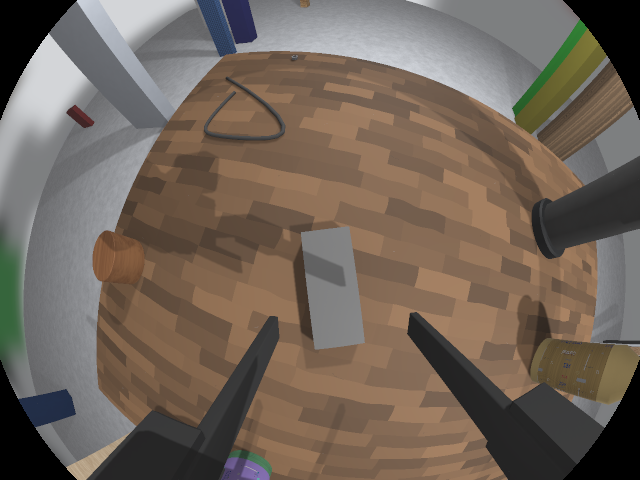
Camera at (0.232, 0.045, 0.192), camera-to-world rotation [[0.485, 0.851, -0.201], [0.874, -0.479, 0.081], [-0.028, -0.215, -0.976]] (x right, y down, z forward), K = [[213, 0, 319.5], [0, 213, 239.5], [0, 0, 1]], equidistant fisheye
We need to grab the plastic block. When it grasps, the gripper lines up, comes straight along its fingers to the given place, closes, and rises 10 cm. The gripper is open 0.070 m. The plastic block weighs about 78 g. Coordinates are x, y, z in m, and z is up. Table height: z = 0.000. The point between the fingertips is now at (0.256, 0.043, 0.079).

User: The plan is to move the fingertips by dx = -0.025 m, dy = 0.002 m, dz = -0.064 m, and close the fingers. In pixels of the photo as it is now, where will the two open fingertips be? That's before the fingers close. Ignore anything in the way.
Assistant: (283, 285) and (367, 284)

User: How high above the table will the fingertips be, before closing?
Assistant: 0.015 m

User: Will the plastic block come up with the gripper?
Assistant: Yes

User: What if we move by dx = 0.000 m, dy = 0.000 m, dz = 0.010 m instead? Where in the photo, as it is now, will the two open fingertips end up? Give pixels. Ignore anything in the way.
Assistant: (274, 330) and (414, 326)

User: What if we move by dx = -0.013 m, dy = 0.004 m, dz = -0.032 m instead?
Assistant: (284, 299) and (386, 297)

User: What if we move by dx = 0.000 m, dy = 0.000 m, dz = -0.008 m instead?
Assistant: (282, 324) and (402, 321)

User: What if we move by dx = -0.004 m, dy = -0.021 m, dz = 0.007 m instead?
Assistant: (238, 337) and (374, 341)

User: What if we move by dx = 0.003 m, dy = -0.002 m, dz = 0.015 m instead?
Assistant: (271, 340) and (417, 335)

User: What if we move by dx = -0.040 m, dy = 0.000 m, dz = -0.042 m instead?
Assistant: (266, 268) and (361, 268)

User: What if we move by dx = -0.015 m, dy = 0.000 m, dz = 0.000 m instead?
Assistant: (265, 302) and (395, 300)
